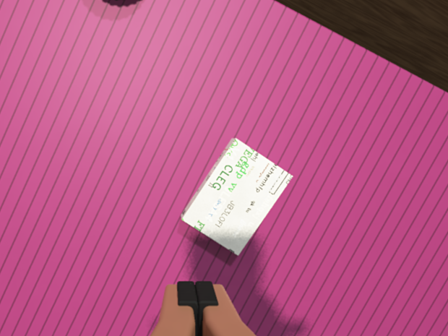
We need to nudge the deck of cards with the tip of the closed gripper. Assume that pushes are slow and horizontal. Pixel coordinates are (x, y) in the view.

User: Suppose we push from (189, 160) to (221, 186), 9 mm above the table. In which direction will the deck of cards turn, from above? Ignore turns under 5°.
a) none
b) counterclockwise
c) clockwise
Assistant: a
